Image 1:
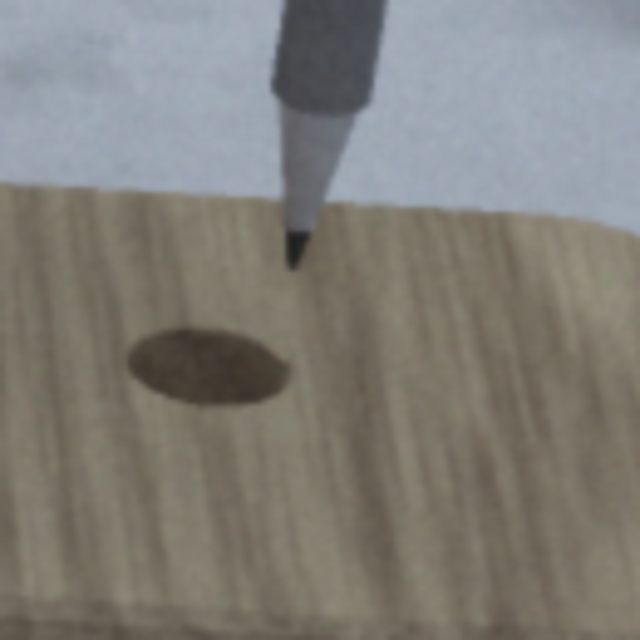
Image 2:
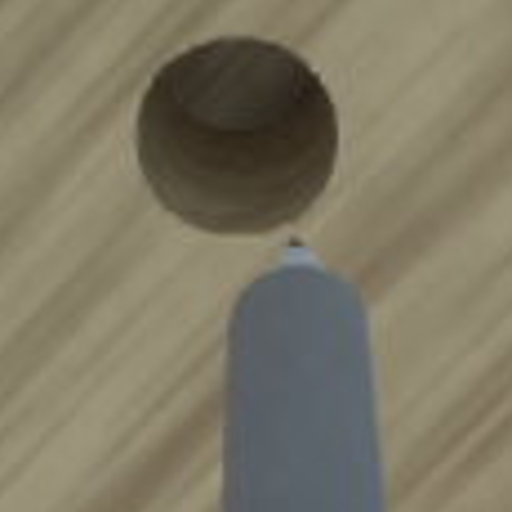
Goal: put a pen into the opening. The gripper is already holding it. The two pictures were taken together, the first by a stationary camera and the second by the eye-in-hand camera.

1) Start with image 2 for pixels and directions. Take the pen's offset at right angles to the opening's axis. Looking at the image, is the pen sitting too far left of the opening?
No
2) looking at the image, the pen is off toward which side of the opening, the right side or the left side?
the right side
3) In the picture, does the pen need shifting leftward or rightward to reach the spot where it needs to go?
It needs shifting leftward.
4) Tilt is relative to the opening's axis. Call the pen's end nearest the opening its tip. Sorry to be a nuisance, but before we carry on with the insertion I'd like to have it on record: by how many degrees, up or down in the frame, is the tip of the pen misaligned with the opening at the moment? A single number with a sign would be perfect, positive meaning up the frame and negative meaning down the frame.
+2.3°
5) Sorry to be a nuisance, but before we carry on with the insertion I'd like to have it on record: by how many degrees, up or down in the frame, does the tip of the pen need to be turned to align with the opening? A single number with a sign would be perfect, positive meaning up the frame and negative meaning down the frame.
-2.3°
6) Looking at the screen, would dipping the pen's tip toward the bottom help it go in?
Yes
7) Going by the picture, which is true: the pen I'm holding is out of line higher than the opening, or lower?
lower
